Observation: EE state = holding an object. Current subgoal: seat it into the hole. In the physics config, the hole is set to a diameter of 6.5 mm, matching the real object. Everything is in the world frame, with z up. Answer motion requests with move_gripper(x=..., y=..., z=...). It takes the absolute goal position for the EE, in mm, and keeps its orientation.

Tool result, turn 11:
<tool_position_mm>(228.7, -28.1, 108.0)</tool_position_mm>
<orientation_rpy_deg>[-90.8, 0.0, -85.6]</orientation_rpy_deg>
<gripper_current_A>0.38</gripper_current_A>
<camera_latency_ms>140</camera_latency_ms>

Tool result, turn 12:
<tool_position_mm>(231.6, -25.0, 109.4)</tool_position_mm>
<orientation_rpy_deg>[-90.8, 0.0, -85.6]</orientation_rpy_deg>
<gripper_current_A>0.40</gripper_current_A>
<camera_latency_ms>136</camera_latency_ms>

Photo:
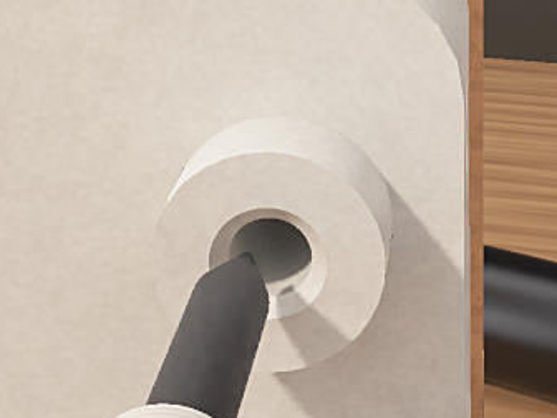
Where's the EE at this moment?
(231.6, -25.0, 109.4)

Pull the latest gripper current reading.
0.40 A
